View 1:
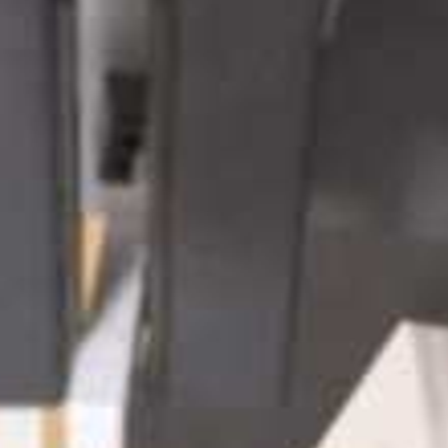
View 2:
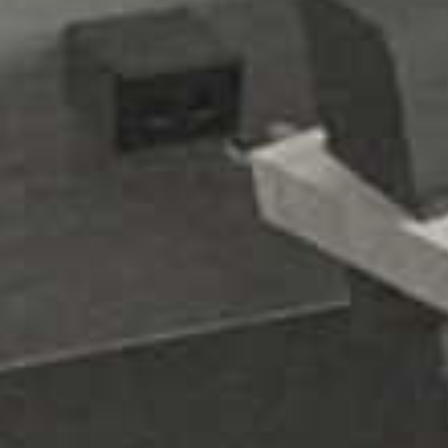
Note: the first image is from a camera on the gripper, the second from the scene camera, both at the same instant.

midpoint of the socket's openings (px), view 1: [128, 154]
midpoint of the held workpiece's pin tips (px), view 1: [142, 168]
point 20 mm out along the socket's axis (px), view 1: [146, 292]
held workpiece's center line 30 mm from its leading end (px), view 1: [102, 398]
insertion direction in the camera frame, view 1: [-0.07, -0.60, 0.80]
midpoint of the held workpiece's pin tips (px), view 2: [255, 140]
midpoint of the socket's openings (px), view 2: [181, 105]
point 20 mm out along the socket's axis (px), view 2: [322, 236]
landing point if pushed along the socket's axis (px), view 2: [219, 107]
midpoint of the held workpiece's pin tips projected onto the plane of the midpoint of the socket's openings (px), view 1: [137, 135]

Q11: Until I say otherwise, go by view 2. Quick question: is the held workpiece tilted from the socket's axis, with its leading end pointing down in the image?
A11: yes

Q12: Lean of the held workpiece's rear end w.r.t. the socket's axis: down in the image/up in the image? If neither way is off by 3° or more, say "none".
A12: up

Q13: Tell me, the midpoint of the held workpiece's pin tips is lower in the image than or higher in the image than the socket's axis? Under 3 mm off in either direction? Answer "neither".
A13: neither

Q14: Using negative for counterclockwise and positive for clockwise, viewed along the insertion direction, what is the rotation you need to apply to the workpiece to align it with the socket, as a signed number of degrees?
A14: +11°

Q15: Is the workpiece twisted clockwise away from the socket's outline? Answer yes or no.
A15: No

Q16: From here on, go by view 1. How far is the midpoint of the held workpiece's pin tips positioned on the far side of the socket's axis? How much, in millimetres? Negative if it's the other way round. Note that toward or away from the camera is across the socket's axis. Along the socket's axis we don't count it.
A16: -2

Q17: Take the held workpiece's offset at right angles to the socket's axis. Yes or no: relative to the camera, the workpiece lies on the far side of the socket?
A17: No

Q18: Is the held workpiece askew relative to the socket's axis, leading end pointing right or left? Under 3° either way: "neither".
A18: right

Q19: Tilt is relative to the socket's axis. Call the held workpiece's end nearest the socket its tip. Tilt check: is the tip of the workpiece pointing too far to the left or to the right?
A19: right
